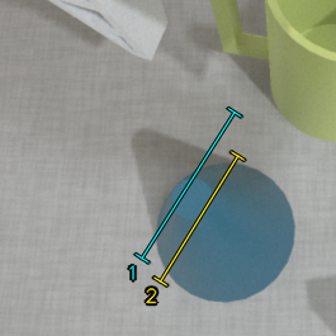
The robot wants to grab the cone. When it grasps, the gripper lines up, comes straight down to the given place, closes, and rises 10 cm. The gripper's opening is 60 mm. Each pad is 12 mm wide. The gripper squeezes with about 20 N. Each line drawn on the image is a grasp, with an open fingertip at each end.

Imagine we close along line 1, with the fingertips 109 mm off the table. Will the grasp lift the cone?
No
